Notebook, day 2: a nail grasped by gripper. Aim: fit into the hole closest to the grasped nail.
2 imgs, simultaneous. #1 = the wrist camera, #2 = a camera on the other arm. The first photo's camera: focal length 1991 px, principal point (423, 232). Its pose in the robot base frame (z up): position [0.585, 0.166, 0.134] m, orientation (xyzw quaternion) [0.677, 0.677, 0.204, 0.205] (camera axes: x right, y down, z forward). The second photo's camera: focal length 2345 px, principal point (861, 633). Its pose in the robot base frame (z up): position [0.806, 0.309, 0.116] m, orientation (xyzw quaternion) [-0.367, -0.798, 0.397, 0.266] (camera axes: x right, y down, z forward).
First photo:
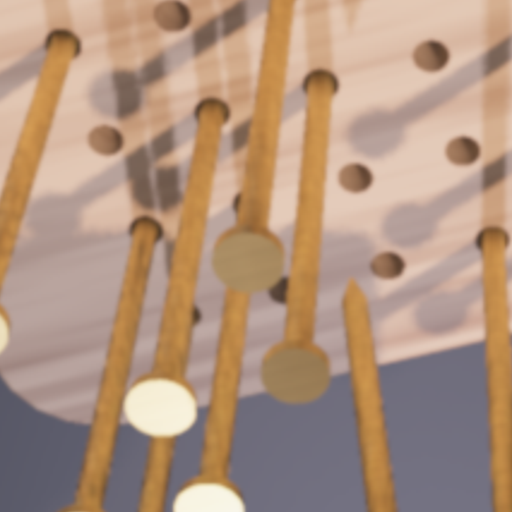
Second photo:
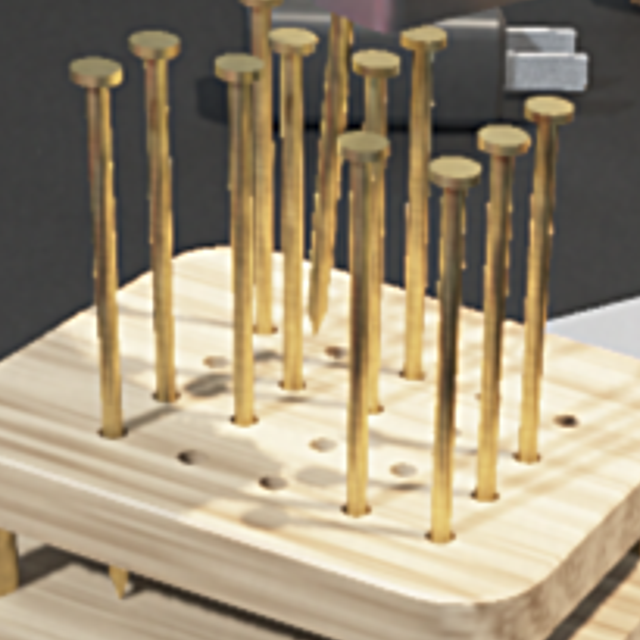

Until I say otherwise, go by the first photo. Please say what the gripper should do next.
Tilt the nail's tail end 6° left, pivoting on its tip. Move the nail 1 mm closer to the camera. Then guide it straight in.
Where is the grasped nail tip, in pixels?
(351, 278)
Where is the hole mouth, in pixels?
(355, 178)
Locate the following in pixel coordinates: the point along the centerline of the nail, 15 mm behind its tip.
(368, 405)
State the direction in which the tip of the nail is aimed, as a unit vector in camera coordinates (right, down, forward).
[-0.10, -0.55, 0.83]
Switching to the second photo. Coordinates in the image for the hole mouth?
(323, 444)
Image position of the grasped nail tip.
(314, 335)
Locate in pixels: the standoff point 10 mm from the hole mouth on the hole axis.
(323, 352)
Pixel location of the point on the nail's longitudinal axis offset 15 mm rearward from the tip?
(327, 193)
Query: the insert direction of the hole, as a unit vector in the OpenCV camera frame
[-0.13, 0.83, 0.54]
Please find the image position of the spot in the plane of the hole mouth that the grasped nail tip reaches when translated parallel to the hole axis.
(314, 448)
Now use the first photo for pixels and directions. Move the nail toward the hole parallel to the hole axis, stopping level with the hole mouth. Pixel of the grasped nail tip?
(356, 190)
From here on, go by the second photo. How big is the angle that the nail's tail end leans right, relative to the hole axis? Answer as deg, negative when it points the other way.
+4
